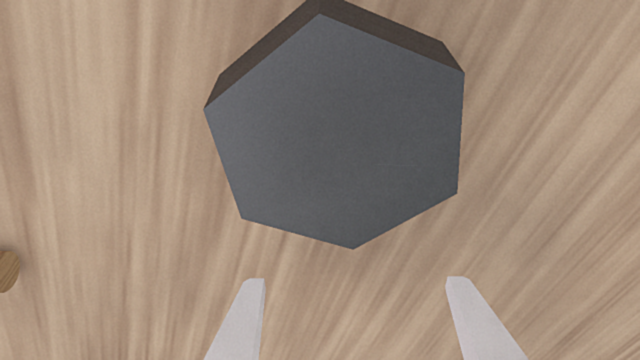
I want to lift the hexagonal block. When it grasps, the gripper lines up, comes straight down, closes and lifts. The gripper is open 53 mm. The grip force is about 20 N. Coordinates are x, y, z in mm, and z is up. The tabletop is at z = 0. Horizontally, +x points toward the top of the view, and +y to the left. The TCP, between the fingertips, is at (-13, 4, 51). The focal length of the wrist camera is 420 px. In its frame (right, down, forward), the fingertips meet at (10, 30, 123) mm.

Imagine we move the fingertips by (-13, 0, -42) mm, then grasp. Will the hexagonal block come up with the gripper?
No

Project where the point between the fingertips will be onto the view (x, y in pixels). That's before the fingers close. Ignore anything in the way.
(346, 219)

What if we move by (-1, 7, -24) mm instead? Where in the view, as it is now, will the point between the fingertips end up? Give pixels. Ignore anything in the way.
(328, 229)

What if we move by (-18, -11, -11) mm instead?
(383, 291)
